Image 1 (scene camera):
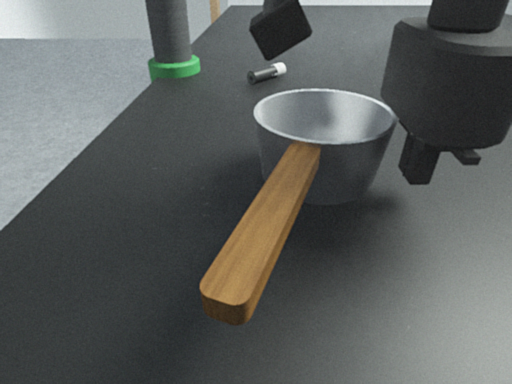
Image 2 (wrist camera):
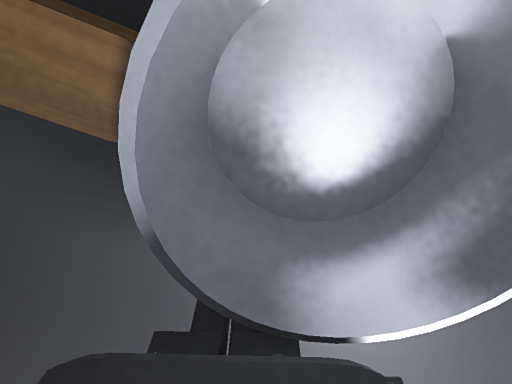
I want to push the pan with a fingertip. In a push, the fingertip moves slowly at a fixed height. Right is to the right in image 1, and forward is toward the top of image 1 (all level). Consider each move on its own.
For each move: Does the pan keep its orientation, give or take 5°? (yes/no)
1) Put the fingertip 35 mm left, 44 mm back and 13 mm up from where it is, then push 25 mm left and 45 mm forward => yes
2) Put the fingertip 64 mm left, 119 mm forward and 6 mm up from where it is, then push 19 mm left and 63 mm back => no
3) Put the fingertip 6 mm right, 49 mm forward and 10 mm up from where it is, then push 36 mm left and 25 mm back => no
